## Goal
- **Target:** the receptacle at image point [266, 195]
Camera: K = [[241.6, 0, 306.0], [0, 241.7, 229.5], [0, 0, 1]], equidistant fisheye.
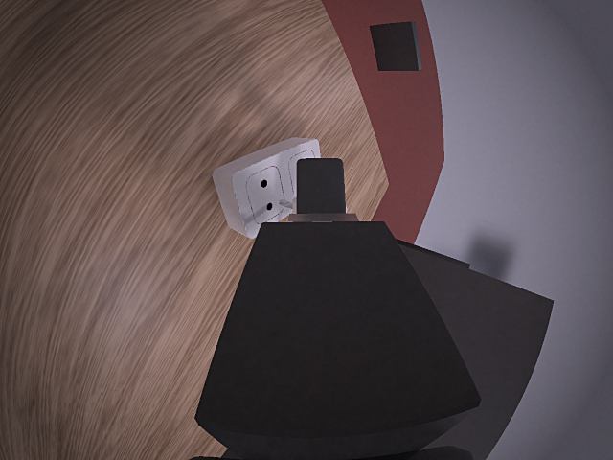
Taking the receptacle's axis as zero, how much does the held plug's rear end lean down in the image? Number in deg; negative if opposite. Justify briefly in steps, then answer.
Leading end at (281, 213)
10 mm back along its center line: (290, 217)
If it were straight, that would be at (290, 217)
The difference has a component of 0.0 px down in the image
At about 1.35 px/mm, that's 0.0 / 1.35 = 0.0 mm
Its rear end leans asin(0.0 / 10) = 0° that way
So: 0
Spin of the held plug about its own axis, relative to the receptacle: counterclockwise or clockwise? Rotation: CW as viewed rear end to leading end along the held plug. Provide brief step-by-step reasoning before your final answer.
Across its leading end, its midline runs from (280, 199) to (282, 227)
Matched to the receptacle, that would run from (278, 200) to (284, 226)
So it's rolled about 10° clockwise
So: clockwise
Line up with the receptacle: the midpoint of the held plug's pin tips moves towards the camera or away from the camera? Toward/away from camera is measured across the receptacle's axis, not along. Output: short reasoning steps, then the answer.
Leading end at (281, 213), receptacle at (266, 195)
Gap along the axis ≈ 5.2 mm
Pushed straight in, it lands at (276, 212)
Its miss has a component of 14.7 px away from the camera
Scale that way ≈ 0.96 px/mm
Offset = 14.7 / 0.96 = 15.3 mm
So: towards
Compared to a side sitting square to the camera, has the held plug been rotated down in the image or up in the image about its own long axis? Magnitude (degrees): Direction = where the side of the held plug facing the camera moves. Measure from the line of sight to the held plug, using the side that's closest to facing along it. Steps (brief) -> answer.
Across its leading end, its midline runs from (280, 199) to (282, 227)
Square to the camera, that would run from (286, 199) to (276, 228)
So it's rolled about 32° down in the image
So: 32 degrees down
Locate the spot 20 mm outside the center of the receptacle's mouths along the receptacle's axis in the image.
(285, 200)
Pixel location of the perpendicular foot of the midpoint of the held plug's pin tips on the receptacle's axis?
(271, 196)
